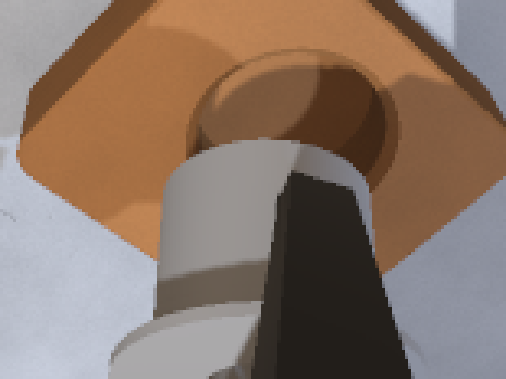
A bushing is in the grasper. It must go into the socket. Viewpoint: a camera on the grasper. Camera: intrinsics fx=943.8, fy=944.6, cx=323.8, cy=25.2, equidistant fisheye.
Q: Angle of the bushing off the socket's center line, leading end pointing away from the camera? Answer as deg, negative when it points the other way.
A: -16.1
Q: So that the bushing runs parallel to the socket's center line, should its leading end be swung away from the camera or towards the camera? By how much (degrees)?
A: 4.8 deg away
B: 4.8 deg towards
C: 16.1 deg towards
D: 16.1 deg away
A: D
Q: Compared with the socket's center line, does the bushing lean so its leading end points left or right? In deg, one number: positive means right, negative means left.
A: 8.1
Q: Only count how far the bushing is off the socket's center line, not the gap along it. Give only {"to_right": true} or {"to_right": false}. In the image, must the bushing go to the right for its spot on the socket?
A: {"to_right": true}
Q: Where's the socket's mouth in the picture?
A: (294, 143)
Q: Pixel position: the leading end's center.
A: (266, 204)
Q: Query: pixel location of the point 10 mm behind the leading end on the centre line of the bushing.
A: (266, 257)
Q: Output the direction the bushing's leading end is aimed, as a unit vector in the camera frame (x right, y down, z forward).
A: [-0.04, -0.70, 0.71]
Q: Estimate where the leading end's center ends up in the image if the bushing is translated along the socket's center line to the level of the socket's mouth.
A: (257, 147)
